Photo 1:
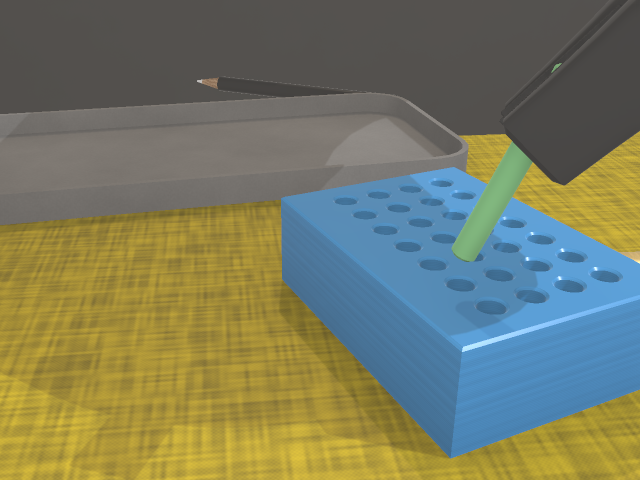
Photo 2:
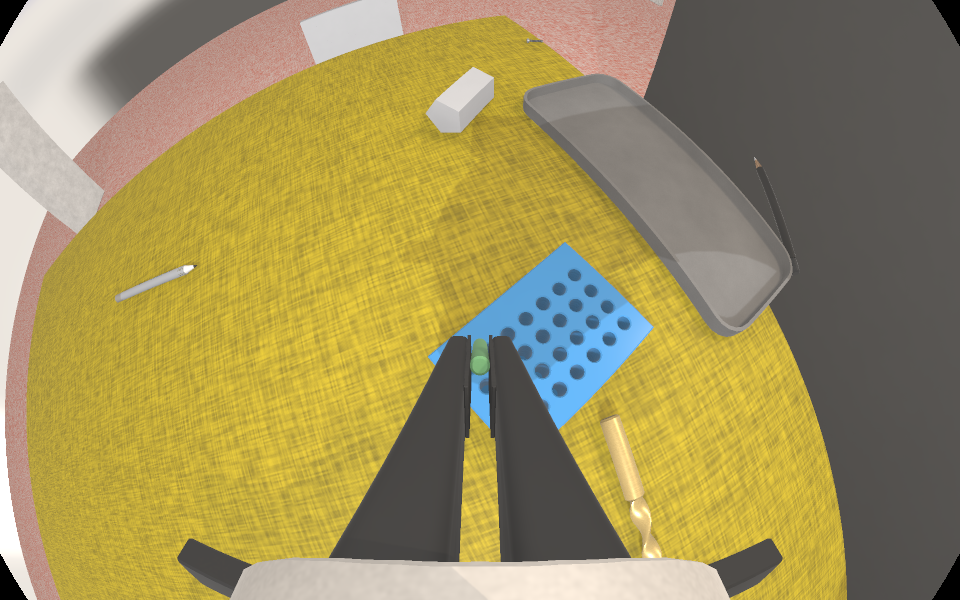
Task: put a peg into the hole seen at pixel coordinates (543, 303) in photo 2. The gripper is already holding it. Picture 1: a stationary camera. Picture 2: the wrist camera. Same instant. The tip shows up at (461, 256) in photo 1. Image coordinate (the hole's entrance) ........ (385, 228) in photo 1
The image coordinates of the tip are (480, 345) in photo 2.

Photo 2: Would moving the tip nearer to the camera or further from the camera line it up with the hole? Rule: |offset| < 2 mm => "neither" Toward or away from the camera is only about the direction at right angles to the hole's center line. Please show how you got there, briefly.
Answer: Photo 2: tip at (480, 345), hole at (543, 303)
Photo 1: tip at (461, 256), hole at (385, 228)
Let g be the gap along the axis, d the offset away from photo 2's camera, and s the offset to the right in photo 2
s ≈ -23.9 mm
In photo 2 it looks -25.6 mm out along the axis: 0.39 g + 0.9 d + 0.18 s = -25.6
In photo 1 it looks -5.3 mm out along the axis: 0.91 g + 0.15 d + 0.39 s = -5.3
Solving: g = 9.0 mm, d = -27.5 mm
So: further

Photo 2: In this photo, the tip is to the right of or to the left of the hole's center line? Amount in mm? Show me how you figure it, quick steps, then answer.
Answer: Tip at (480, 345), hole at (543, 303)
Gap along the axis ≈ 8.8 mm
Pushed straight in, it lands at (480, 349)
Its miss has a component of 52.8 px to the left
Scale that way ≈ 2.21 px/mm
Offset = 52.8 / 2.21 = 23.9 mm
So: 23.9 mm left

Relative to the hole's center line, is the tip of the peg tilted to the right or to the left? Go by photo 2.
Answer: left

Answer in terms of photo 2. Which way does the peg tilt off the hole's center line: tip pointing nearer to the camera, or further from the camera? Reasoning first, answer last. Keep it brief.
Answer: Tip at (480, 345)
30 mm back along its center line: (480, 356)
If it were straight, that would be at (476, 322)
The difference has a component of 31.3 px nearer to the camera
At about 2.92 px/mm, that's 31.3 / 2.92 = 10.7 mm
Its upper end leans asin(10.7 / 30) = 21° that way, so its tip points further from the camera
So: further
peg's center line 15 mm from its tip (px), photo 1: (494, 200)
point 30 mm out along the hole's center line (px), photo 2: (553, 274)
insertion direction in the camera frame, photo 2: [0.03, 0.37, 0.93]
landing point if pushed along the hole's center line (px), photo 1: (458, 290)

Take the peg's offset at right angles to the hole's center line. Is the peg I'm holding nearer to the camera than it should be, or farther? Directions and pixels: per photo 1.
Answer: It's nearer than it should be.
